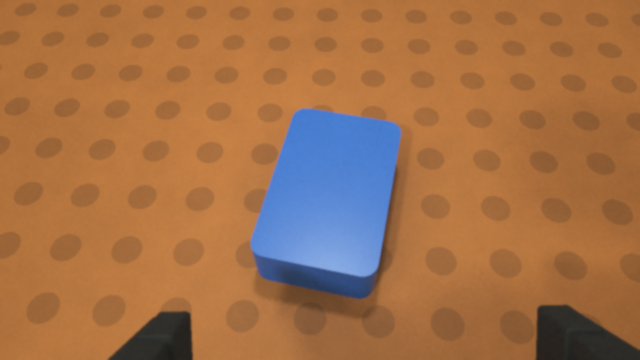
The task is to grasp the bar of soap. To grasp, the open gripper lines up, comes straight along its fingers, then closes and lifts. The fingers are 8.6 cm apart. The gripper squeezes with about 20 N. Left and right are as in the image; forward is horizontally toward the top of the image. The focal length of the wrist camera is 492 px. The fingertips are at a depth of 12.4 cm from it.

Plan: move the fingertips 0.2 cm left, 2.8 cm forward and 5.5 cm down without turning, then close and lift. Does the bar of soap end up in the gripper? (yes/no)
no

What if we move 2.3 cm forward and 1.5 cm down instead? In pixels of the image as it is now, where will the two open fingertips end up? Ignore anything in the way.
(215, 284) and (499, 279)

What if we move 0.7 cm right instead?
(221, 347) and (564, 342)

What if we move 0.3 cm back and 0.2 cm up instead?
(189, 355) and (540, 350)
